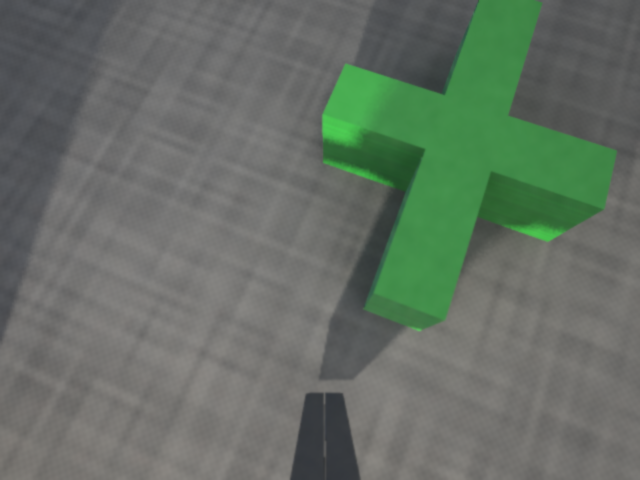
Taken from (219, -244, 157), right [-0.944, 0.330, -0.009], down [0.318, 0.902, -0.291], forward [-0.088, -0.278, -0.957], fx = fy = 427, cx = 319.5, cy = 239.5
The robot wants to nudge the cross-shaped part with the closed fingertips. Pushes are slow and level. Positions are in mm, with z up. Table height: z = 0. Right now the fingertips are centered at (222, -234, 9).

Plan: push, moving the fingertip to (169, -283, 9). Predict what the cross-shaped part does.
It slides along with almost no turn.

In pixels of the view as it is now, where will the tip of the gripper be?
(417, 217)
